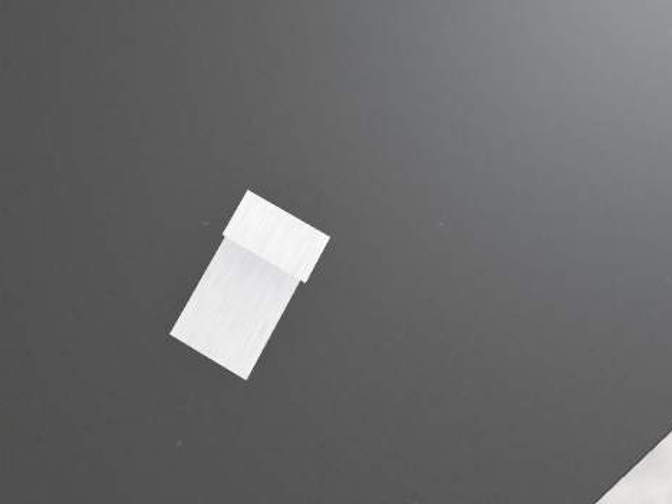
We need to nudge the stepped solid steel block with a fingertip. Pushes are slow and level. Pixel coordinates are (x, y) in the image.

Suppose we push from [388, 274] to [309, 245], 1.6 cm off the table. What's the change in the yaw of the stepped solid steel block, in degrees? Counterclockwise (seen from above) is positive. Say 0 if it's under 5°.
11
